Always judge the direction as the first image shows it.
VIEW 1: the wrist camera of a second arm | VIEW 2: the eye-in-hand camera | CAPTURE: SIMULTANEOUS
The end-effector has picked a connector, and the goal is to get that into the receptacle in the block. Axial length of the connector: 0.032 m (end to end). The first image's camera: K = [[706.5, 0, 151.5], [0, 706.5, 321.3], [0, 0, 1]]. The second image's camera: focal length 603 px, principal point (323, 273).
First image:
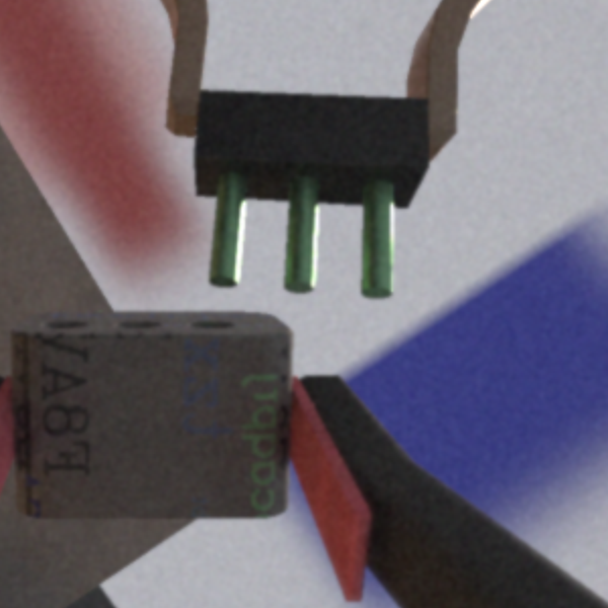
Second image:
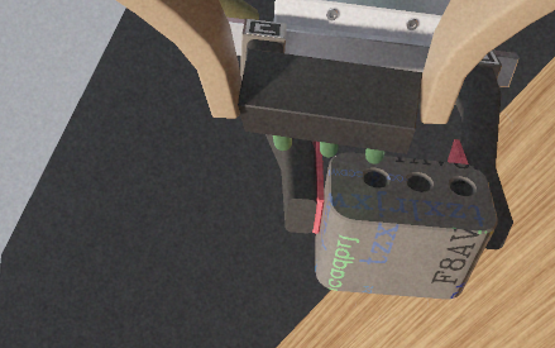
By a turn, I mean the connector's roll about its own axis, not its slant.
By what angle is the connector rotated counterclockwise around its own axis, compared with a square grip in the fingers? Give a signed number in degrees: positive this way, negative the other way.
6.9
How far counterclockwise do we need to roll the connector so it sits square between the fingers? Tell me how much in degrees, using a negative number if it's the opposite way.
-6.9
